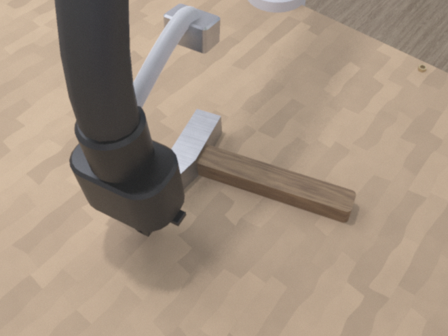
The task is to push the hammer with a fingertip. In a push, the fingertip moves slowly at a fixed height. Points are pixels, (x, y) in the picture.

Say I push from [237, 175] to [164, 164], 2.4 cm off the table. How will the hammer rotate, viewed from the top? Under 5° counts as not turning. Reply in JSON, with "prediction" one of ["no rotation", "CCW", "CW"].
{"prediction": "CW"}
